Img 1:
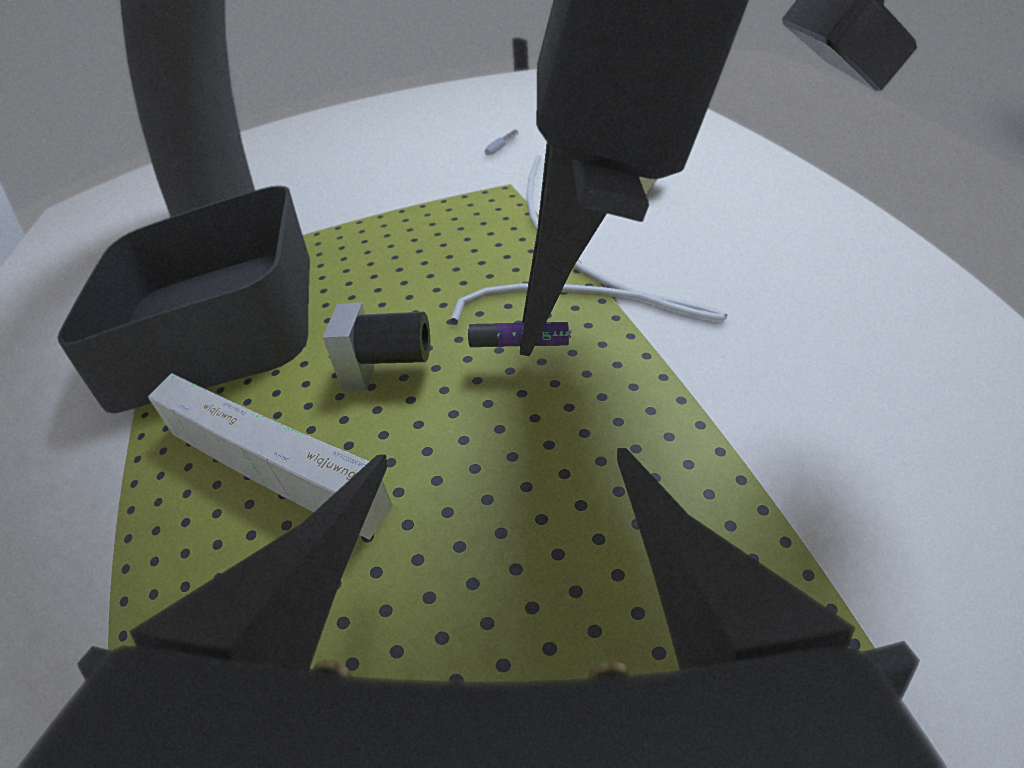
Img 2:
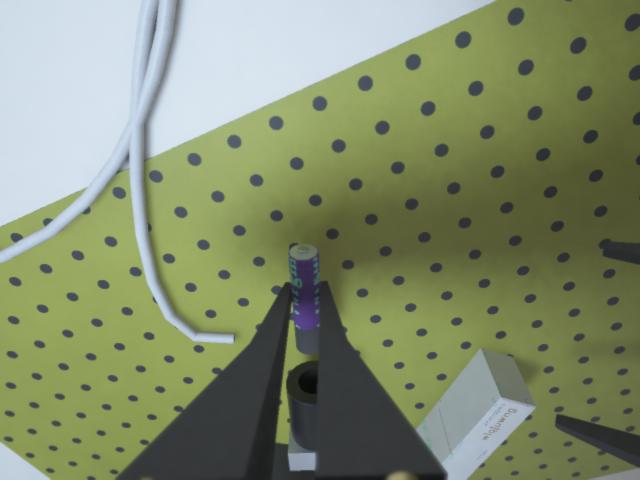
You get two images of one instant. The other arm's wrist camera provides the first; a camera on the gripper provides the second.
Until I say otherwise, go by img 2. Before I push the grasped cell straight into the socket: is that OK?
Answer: Yes. It's lined up and straight, so guide it straight in.
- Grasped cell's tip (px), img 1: [469, 335]
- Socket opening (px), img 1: [425, 336]
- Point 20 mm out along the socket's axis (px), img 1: [469, 335]
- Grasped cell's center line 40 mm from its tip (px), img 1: [559, 333]
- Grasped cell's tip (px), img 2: [309, 345]
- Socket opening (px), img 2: [313, 381]
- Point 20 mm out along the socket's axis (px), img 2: [311, 346]
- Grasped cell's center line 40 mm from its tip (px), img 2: [304, 261]
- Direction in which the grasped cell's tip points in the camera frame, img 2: [0.03, 0.85, 0.52]
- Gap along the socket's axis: 19.9 mm
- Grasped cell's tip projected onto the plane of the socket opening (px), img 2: [312, 380]
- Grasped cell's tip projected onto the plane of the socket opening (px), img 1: [425, 337]
